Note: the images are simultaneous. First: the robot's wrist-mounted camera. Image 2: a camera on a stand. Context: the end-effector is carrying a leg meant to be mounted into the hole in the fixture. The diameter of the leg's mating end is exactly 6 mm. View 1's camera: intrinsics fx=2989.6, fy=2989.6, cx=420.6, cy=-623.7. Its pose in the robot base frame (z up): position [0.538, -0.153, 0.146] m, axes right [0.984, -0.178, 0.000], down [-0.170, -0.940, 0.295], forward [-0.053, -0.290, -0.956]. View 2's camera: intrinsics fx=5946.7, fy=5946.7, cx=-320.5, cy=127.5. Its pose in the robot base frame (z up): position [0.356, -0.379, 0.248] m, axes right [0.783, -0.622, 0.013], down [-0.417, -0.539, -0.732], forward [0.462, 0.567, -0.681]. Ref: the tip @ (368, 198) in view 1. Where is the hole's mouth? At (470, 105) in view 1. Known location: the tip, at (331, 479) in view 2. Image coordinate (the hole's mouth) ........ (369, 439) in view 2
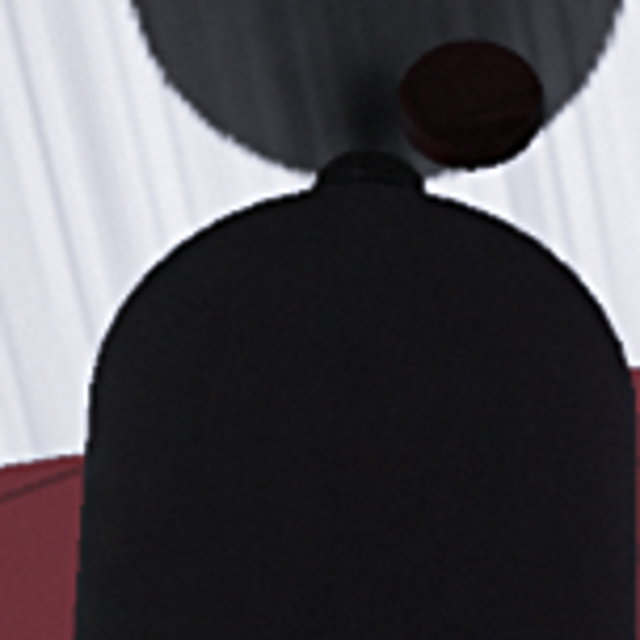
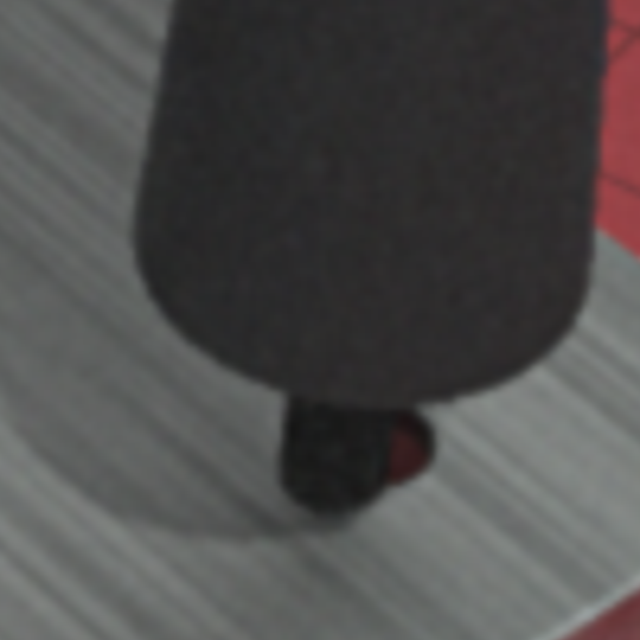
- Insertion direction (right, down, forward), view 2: [-0.01, 0.73, 0.68]
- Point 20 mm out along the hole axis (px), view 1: (478, 355)
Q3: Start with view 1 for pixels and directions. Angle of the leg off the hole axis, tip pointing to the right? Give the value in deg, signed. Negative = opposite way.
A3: 0
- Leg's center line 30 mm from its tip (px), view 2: (384, 62)
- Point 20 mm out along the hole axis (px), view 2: (404, 170)
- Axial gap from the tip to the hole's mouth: 2.6 mm
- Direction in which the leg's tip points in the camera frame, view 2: [-0.01, 0.73, 0.68]
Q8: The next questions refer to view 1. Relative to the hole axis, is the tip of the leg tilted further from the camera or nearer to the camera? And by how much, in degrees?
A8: 0°
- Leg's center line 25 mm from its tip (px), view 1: (358, 544)
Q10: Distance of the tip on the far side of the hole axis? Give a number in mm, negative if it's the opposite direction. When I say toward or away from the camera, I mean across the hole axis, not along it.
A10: 3.5
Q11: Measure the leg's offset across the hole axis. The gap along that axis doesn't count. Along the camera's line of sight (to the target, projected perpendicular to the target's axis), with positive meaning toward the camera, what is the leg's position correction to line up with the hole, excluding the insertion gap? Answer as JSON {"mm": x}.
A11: {"mm": 3.5}
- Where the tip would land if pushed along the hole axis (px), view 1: (369, 169)
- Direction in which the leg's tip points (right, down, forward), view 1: [0.00, -0.29, 0.96]
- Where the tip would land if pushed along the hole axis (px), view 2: (327, 512)
